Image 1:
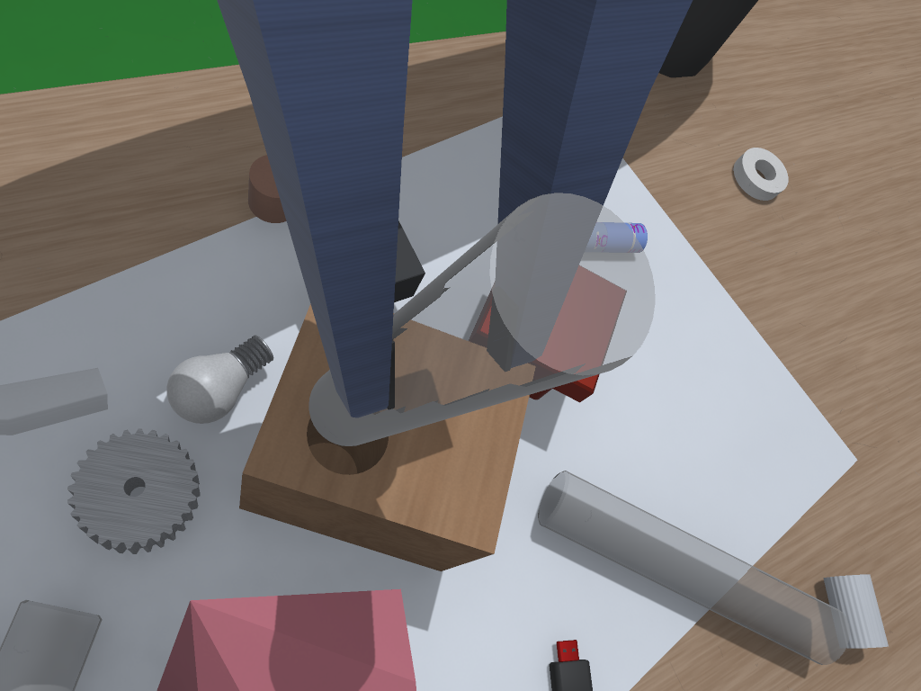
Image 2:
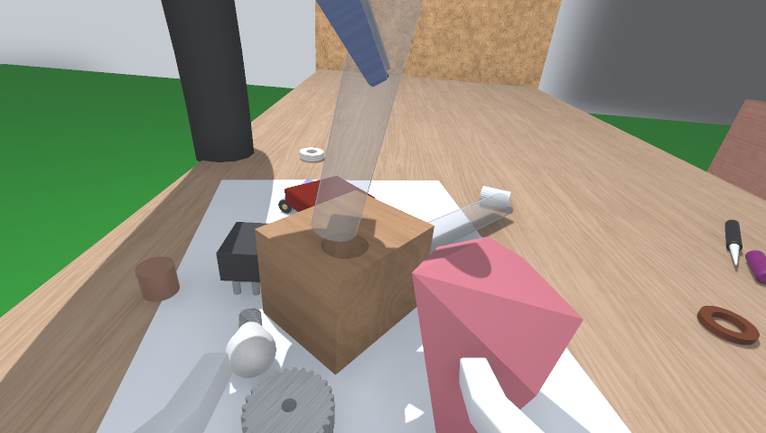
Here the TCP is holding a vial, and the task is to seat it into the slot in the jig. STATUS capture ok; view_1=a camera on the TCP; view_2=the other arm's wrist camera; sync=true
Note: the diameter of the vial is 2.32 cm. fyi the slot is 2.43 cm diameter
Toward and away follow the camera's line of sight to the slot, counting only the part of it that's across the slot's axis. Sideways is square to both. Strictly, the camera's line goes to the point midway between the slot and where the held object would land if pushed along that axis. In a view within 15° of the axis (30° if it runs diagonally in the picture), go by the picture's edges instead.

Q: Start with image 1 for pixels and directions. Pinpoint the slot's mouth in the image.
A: [348, 434]

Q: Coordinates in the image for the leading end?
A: [348, 406]

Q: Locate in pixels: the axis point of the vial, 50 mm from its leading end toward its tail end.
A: [396, 380]

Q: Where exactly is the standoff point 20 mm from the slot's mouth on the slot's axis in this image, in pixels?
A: [359, 415]

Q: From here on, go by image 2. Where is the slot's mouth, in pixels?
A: [345, 244]

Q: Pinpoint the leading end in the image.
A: [333, 229]

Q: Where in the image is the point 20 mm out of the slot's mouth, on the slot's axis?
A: [346, 210]

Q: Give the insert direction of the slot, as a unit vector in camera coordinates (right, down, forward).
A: [-0.08, 0.87, 0.48]

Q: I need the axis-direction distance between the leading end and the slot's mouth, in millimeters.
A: 8.0 mm

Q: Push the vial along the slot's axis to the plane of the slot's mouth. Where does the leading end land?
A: [333, 242]

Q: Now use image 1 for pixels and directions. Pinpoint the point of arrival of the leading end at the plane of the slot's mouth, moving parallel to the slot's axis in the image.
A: [344, 414]

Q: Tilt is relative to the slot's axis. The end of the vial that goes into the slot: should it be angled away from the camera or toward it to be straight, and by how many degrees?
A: Toward the camera, 7°

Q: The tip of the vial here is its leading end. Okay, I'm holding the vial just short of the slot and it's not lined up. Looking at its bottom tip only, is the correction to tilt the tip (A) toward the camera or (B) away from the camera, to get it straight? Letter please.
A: A

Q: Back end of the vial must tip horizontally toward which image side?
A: Left

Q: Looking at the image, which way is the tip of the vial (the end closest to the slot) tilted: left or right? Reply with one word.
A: left

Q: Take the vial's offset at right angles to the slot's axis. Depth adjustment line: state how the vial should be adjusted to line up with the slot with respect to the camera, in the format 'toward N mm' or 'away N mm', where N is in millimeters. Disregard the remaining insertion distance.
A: toward 4.9 mm

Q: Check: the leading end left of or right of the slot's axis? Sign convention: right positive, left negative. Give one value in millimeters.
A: -3.9
